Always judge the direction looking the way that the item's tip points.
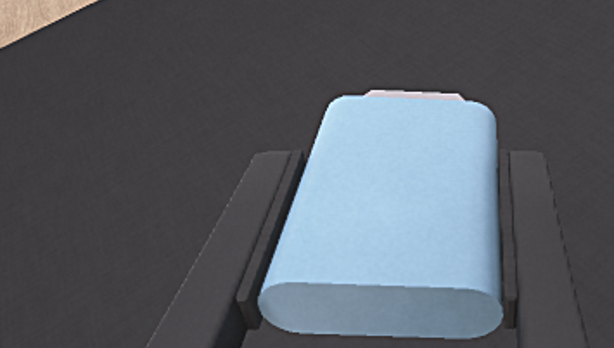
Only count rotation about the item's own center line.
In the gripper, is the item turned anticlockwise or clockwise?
Clockwise
